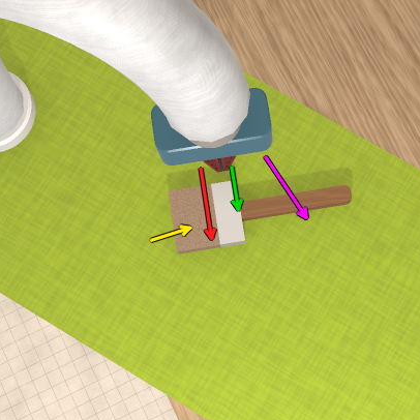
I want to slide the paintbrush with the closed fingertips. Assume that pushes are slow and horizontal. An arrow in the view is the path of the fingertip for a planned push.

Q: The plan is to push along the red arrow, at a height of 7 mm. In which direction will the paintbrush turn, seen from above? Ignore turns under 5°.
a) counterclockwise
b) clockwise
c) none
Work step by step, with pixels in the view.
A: The push goes from [200, 168] to [211, 238].
In the view, it goes mostly down.
The center of mass is at [237, 212].
The push's line passes left of the center of mass.
Pushing down, left of the center of mass, turns it counterclockwise.
Answer: a
